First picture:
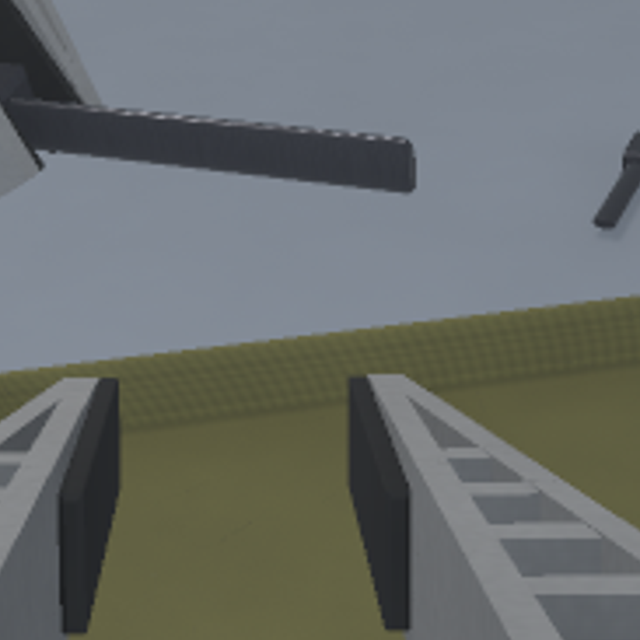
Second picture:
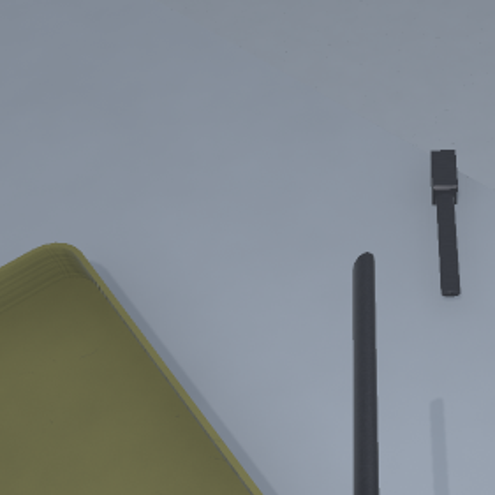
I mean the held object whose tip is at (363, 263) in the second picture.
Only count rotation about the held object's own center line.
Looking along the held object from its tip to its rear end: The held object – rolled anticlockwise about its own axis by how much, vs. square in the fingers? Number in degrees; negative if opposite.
13.8

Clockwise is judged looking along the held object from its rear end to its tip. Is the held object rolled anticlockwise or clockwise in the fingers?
Clockwise
